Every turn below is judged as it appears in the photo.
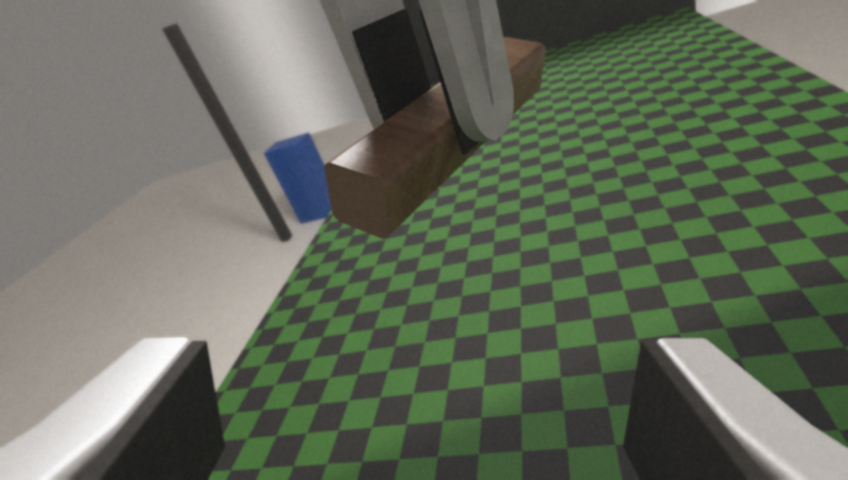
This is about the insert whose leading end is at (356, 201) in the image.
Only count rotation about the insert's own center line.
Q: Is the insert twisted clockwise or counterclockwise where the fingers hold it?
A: Clockwise
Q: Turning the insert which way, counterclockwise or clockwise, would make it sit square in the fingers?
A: Counterclockwise
